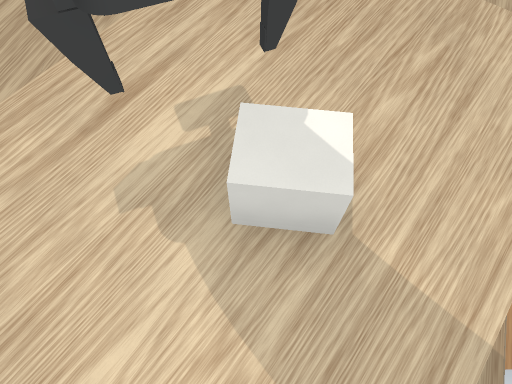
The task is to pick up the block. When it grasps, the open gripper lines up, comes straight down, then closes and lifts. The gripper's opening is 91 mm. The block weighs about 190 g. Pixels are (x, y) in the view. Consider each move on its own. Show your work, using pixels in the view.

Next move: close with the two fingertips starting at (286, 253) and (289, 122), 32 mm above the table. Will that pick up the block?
Way in: clear.
The fingers overlap it by 24 mm from their tips.
Width at the pads: 55 mm
Once gripped, the pads press on it head-on.
Weight: about 190 g
Center of mass: (288, 171), 1 mm horizontally from the middle of where it's gripped
The pads can hold that.
Answer: Yes.

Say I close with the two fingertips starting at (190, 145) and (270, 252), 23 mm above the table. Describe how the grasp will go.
Way in: clear.
The fingers overlap it by 33 mm from their tips.
They meet a corner or a slope.
That's too steep for friction to hold.
Answer: It slips out as the fingers close.

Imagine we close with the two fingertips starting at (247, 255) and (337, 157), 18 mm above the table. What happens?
Way in: a finger hits the block at (345, 118).
Answer: A finger hits the block on the way in.

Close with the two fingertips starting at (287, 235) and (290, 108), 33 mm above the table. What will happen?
Way in: clear.
The fingers overlap it by 23 mm from their tips.
Width at the pads: 55 mm
Once gripped, the pads press on it head-on.
Weight: about 190 g
Center of mass: (288, 171), 1 mm horizontally from the middle of where it's gripped
The pads can hold that.
Answer: It's held firmly, and lifts cleanly.

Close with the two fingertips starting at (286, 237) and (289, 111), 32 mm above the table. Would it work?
Way in: clear.
The fingers overlap it by 24 mm from their tips.
Width at the pads: 55 mm
Once gripped, the pads press on it head-on.
Weight: about 190 g
Center of mass: (288, 171), 2 mm horizontally from the middle of where it's gripped
The pads can hold that.
Answer: Yes

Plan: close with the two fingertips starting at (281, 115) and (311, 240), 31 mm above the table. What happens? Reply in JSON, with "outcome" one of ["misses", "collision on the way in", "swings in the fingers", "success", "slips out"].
Way in: clear.
The fingers overlap it by 25 mm from their tips.
Width at the pads: 59 mm
Once gripped, the pads press on it about 15° from head-on.
Weight: about 190 g
Center of mass: (288, 171), 3 mm horizontally from the middle of where it's gripped
The pads can hold that.
Answer: {"outcome": "success"}

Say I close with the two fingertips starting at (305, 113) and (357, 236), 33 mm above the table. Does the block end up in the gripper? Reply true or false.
Way in: clear.
The fingers overlap it by 23 mm from their tips.
Width at the pads: 59 mm
Once gripped, the pads press on it about 10° from head-on.
Weight: about 190 g
Center of mass: (288, 171), 26 mm horizontally from the middle of where it's gripped
The pads can hold that.
Answer: true

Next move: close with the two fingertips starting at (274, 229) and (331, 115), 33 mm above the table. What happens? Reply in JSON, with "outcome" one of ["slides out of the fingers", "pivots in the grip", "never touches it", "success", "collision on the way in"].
Way in: clear.
The fingers overlap it by 23 mm from their tips.
Width at the pads: 61 mm
Once gripped, the pads press on it about 20° from head-on.
Weight: about 190 g
Center of mass: (288, 171), 9 mm horizontally from the middle of where it's gripped
The pads can hold that.
Answer: {"outcome": "success"}
